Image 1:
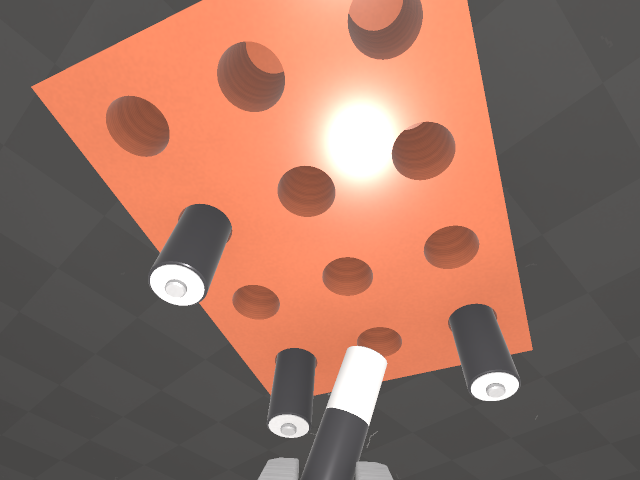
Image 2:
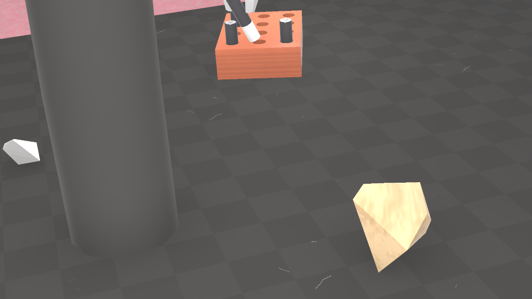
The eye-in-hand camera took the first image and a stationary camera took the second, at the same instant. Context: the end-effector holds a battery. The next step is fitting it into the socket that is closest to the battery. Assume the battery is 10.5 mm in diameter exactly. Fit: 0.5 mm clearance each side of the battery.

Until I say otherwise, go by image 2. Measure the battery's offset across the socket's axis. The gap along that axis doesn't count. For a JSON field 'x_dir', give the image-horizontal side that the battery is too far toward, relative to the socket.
left

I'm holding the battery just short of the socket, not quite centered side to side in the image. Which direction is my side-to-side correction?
Rightward.

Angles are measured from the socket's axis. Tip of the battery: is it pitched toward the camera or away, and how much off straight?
Away, 5.8°

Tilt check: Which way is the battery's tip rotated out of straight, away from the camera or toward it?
The tip is rotated 5.8° away from the camera.

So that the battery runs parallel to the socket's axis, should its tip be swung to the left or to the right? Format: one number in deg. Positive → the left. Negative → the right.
23.7
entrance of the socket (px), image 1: x=379, y=342
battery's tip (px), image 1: x=367, y=355
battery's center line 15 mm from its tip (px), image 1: x=348, y=414
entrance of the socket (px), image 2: x=259, y=41
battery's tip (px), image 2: x=255, y=38
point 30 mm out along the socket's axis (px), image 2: x=257, y=7
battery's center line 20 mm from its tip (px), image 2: x=244, y=19
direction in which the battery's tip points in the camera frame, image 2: [0.45, 0.73, 0.51]
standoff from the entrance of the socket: 0.30 cm
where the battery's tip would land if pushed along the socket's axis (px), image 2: x=255, y=42
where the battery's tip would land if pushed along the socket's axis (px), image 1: x=366, y=346
